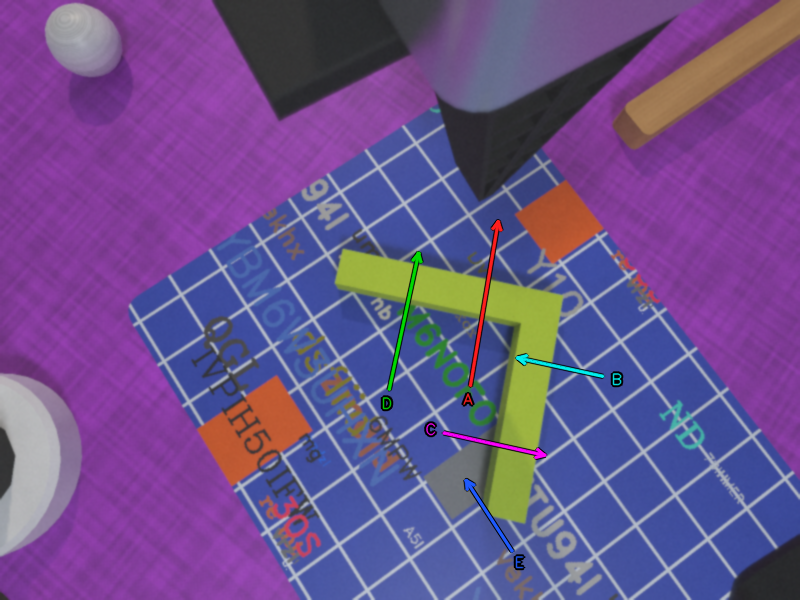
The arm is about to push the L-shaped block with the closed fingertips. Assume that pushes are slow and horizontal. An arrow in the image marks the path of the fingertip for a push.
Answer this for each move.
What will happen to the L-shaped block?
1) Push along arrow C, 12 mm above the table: It slides, and turns counterclockwise by about 20° (seen from above).
